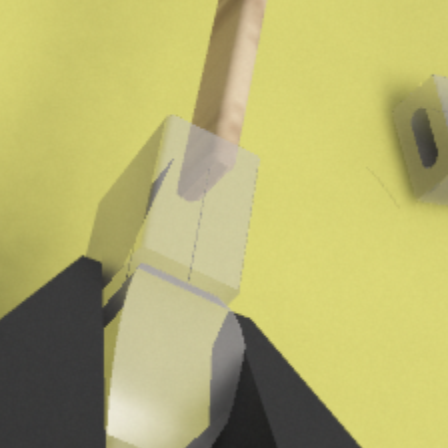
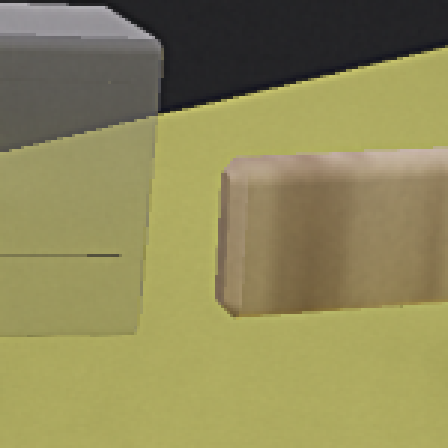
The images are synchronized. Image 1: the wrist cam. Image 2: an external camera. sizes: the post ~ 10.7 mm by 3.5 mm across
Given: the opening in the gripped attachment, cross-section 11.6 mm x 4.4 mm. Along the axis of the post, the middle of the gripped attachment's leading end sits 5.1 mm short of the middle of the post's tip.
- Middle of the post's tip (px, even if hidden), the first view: [204, 182]
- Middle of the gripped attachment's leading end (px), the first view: [176, 181]
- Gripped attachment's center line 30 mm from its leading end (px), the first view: [136, 382]
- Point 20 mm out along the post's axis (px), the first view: [177, 311]
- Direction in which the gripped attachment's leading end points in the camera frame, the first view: [0.21, -0.77, 0.60]
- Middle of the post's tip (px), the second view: [222, 238]
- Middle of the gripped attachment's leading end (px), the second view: [122, 168]
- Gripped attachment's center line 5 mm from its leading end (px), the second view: [46, 168]
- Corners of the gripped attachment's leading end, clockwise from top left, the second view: [106, 4], [166, 42], [140, 338], [82, 286]
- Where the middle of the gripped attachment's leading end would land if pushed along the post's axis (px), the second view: [198, 165]
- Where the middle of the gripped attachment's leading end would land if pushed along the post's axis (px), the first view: [183, 149]
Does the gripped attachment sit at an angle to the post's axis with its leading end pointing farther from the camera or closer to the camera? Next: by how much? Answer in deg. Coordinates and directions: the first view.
Farther, 3 degrees
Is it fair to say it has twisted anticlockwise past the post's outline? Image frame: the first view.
Yes
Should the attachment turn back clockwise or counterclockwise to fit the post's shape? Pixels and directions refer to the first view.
clockwise
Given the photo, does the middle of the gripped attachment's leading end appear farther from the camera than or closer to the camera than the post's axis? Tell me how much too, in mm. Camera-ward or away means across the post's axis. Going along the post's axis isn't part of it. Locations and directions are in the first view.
Closer, 5.2 mm
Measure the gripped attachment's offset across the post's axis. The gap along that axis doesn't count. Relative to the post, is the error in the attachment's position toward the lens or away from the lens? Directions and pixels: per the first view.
Toward the lens
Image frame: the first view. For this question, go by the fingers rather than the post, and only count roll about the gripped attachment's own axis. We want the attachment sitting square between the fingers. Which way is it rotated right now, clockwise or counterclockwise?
Right now it's rotated clockwise, by 9°.
